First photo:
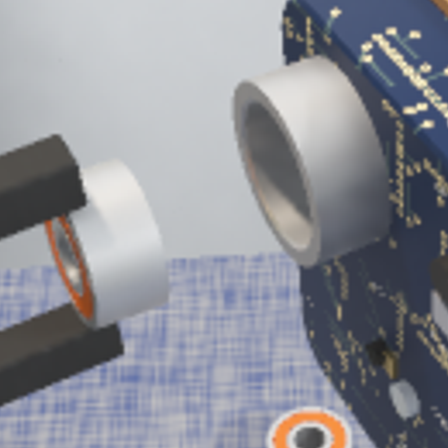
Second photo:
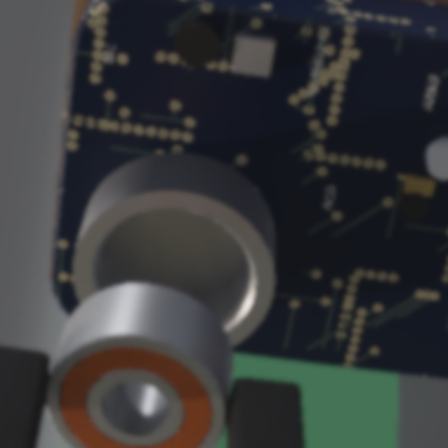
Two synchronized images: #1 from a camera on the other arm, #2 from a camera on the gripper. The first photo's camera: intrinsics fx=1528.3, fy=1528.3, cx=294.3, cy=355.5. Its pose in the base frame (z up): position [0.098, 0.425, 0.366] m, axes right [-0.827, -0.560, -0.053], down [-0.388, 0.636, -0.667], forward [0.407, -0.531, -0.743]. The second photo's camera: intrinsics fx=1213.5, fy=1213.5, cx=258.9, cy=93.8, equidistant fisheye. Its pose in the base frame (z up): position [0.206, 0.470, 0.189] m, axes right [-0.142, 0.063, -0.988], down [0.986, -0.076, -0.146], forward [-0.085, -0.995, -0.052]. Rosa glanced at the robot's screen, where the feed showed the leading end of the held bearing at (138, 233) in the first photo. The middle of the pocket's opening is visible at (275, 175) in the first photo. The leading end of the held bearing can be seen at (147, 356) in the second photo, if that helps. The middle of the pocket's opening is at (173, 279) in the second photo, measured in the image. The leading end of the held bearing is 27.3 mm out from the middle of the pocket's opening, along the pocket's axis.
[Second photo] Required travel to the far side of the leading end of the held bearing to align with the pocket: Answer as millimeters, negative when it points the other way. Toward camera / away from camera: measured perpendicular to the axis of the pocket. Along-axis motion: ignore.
4

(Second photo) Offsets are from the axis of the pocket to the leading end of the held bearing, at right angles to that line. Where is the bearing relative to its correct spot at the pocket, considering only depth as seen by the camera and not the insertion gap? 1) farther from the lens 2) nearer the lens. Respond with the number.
2

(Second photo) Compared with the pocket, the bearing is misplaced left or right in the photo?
Left

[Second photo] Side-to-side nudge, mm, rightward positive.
2 mm

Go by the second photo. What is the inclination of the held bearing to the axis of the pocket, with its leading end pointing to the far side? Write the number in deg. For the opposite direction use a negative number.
0
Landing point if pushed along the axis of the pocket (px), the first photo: (284, 178)

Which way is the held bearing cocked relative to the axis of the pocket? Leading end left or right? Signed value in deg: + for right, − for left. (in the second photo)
3
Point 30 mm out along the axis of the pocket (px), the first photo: (117, 234)
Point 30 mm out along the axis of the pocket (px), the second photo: (158, 389)
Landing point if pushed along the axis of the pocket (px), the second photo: (162, 258)
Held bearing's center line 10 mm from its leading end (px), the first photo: (83, 251)
